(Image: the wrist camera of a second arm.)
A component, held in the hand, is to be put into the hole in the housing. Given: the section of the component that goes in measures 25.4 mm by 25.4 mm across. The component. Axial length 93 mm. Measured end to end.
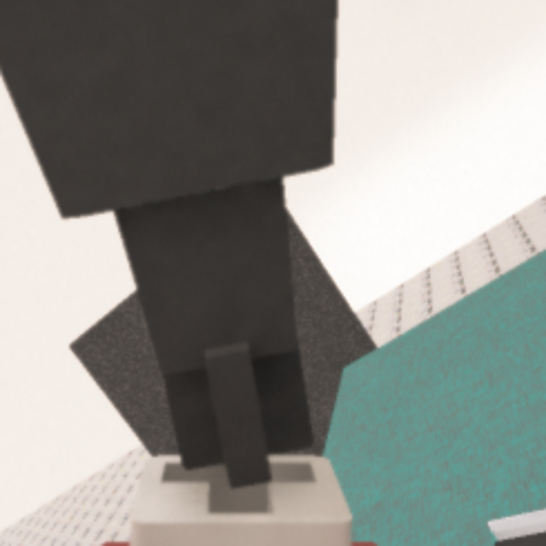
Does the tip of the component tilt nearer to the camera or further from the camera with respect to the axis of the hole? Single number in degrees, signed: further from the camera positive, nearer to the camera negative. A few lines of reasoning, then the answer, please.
If it were straight, the component would be seen about 72° from end-on
It's seen about 73° from end-on
Its rear end leans 73 - 72 = 1° further from the camera, so its tip points nearer to the camera
Final answer: -1
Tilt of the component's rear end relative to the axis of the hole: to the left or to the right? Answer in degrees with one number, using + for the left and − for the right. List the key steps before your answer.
Tip at (249, 465)
50 mm back along its center line: (196, 184)
If it were straight, that would be at (252, 179)
The difference has a component of 55.7 px to the left
At about 5.98 px/mm, that's 55.7 / 5.98 = 9.3 mm
Its rear end leans asin(9.3 / 50) = 11° that way, so its tip points to the right
Final answer: 11
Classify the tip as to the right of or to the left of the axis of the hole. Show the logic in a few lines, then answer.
Tip at (249, 465), hole at (239, 485)
Gap along the axis ≈ 3.2 mm
Pushed straight in, it lands at (249, 481)
Its miss has a component of 10.1 px to the right
Scale that way ≈ 5.42 px/mm
Offset = 10.1 / 5.42 = 1.9 mm
Final answer: Right
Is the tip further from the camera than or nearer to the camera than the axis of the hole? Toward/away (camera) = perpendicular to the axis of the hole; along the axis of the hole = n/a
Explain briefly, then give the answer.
Tip at (249, 465), hole at (239, 485)
Gap along the axis ≈ 3.2 mm
Pushed straight in, it lands at (249, 481)
Its miss has a component of 4.2 px further from the camera
Scale that way ≈ 1.75 px/mm
Offset = 4.2 / 1.75 = 2.4 mm
Final answer: Further
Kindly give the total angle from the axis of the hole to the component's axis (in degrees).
11°
